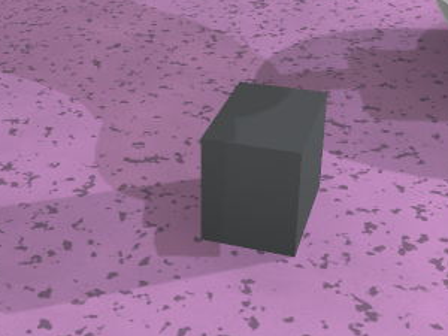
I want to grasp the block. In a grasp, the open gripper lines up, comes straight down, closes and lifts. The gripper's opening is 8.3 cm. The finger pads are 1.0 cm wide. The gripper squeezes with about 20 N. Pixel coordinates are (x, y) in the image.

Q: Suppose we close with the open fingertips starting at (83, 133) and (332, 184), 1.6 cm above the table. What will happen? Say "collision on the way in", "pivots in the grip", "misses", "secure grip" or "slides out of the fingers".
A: secure grip
